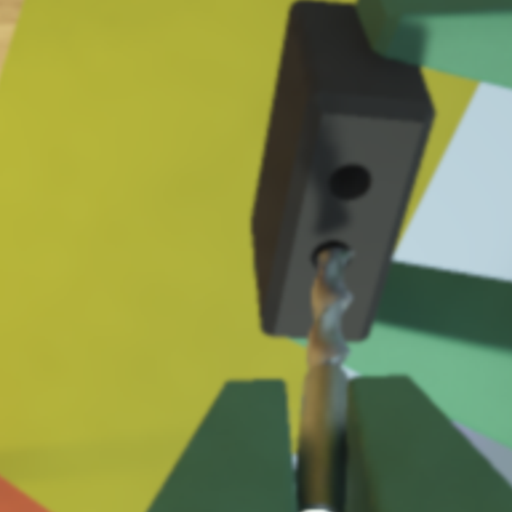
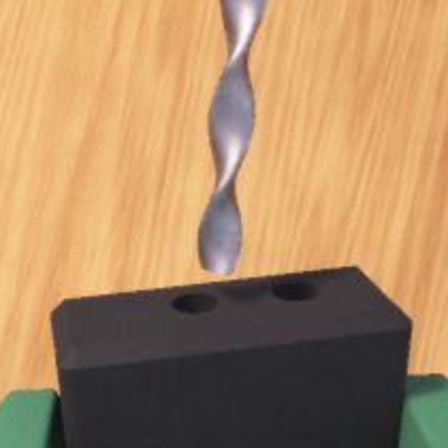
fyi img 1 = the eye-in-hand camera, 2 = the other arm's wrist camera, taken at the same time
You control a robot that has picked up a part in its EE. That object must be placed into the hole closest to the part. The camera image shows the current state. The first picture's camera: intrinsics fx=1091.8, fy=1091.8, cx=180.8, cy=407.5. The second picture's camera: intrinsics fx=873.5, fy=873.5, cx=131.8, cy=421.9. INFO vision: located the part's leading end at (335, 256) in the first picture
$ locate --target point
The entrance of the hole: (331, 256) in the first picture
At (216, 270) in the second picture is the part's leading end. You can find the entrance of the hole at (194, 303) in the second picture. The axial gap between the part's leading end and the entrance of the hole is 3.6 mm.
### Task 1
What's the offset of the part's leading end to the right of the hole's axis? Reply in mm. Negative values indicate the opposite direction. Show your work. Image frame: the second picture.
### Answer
Leading end at (216, 270), hole at (194, 303)
Gap along the axis ≈ 3.6 mm
Pushed straight in, it lands at (216, 298)
Its miss has a component of 21.8 px right
Scale that way ≈ 8.31 px/mm
Offset = 21.8 / 8.31 = 2.6 mm
So: +2.6

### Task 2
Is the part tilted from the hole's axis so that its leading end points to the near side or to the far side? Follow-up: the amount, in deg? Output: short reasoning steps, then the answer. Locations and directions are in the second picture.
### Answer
If it were straight, the part would be seen about 68° from end-on
It's seen about 80° from end-on
Its back end leans 80 - 68 = 12° to the far side, so its leading end points to the near side
So: near side, 12°

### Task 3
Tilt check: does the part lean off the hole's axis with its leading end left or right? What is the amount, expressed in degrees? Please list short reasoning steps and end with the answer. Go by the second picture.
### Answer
Leading end at (216, 270)
20 mm back along its center line: (234, 91)
If it were straight, that would be at (214, 95)
The difference has a component of 21.0 px right
At about 9.24 px/mm, that's 21.0 / 9.24 = 2.3 mm
Its back end leans asin(2.3 / 20) = 7° that way, so its leading end points left
So: left, 7°

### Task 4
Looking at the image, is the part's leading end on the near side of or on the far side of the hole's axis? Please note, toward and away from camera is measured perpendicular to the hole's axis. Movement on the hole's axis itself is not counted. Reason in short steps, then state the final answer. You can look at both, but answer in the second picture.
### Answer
The second picture: leading end at (216, 270), hole at (194, 303)
The first picture: leading end at (335, 256), hole at (331, 256)
Let g be the gap along the axis, d the offset away from the second picture's camera, and s the offset to the right in the second picture
s ≈ 2.6 mm
In the second picture it looks 3.7 mm out along the axis: 0.91 g + 0.41 d - 0.01 s = 3.7
In the first picture it looks 0.5 mm across the axis (right is positive): -0.85 d + 0.53 s = 0.5
Solving: g = 3.6 mm, d = 1.0 mm
So: far side

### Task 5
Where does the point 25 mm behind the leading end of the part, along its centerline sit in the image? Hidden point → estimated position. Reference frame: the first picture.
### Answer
(328, 349)

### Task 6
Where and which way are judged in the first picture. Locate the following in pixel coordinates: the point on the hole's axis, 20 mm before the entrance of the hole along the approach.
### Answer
(348, 349)

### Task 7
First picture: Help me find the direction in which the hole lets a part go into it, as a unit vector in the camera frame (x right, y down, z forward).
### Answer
[-0.01, -0.70, 0.71]

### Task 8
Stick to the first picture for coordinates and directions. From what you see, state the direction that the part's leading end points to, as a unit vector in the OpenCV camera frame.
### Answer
[0.14, -0.56, 0.81]

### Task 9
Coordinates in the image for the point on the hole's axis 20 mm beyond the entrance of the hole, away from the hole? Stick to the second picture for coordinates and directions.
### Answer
(190, 133)

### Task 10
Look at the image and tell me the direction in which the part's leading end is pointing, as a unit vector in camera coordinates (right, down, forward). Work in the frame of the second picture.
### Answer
[-0.07, 0.93, 0.35]

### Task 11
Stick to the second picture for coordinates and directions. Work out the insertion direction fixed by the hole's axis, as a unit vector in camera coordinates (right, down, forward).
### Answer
[0.06, 0.85, 0.52]

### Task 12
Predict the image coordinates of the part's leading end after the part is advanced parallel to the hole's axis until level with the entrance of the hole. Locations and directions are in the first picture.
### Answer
(332, 240)
